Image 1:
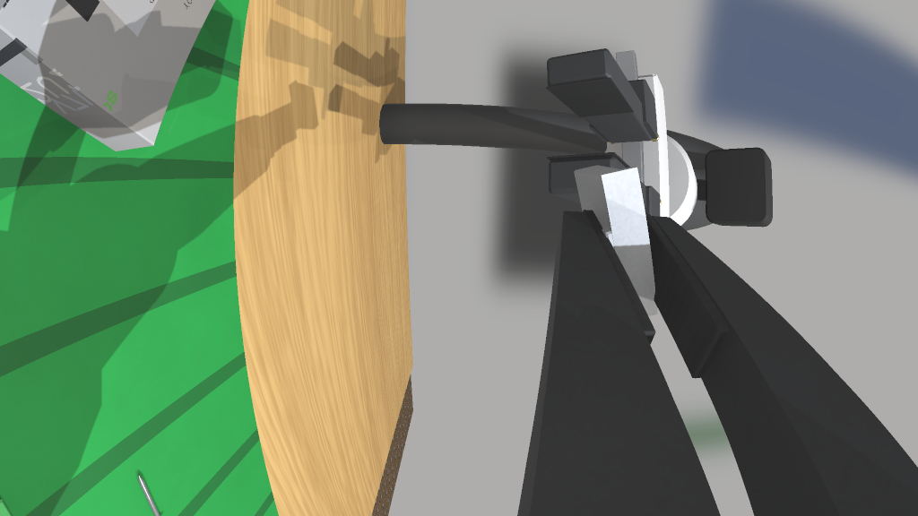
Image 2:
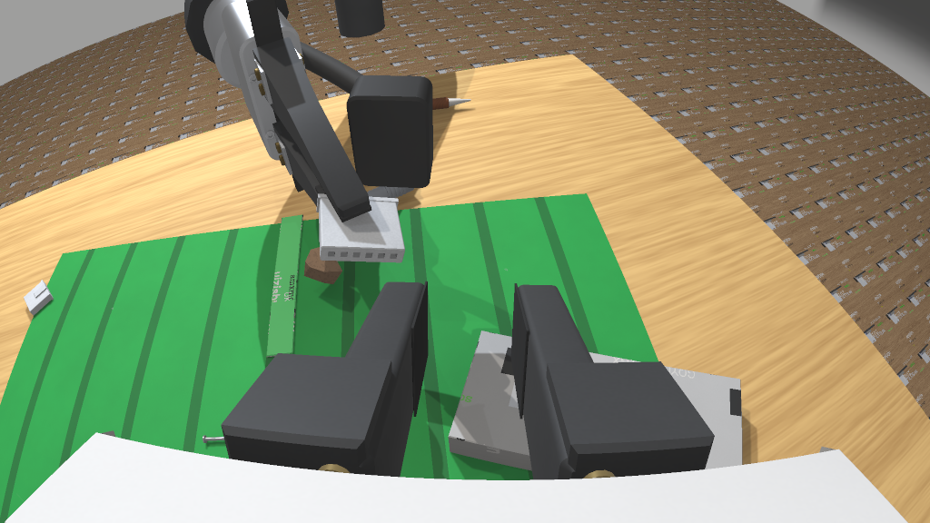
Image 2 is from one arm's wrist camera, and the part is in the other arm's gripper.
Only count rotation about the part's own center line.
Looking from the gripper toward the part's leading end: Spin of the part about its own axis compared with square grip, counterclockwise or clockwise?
counterclockwise
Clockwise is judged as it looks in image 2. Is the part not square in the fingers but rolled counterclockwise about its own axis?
no
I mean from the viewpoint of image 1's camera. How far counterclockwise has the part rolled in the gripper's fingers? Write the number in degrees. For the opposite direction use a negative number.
16
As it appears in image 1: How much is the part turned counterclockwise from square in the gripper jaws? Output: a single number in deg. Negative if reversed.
16
